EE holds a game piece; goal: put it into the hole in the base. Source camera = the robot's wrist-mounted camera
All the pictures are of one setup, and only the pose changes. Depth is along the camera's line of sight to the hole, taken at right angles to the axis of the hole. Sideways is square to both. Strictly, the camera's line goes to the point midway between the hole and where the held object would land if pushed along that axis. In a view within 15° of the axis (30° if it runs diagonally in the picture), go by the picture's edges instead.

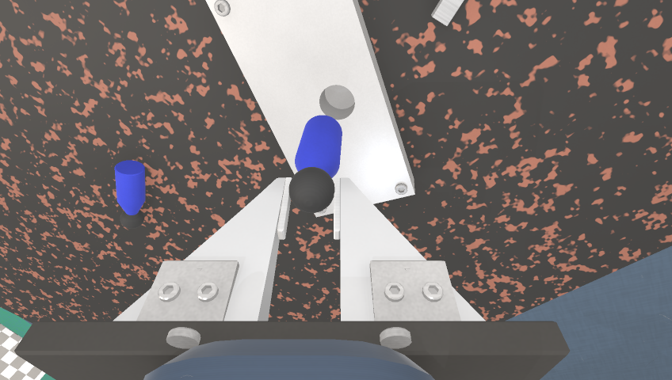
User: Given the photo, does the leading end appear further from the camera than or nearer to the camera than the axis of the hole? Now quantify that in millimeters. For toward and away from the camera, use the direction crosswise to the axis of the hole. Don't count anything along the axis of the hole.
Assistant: further, 5 mm

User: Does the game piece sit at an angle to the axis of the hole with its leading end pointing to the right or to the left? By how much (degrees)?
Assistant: left, 5.3°

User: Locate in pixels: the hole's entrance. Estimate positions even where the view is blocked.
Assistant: (337, 102)

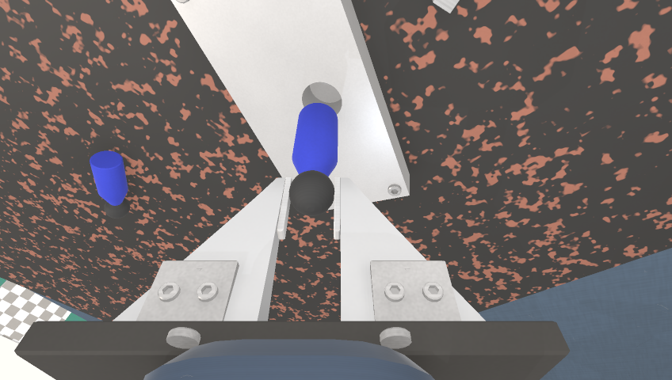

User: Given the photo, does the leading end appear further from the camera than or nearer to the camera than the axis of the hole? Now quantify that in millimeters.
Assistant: further, 4 mm

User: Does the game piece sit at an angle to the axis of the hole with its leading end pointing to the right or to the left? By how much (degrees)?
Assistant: left, 8.3°

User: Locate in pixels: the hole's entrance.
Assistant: (321, 101)

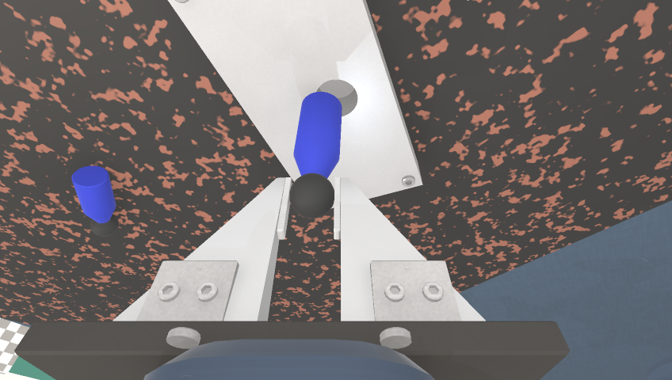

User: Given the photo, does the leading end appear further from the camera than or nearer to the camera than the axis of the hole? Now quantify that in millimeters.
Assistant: further, 2 mm

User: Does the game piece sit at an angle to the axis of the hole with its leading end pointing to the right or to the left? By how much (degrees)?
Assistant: right, 1.1°

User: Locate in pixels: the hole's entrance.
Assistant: (336, 99)
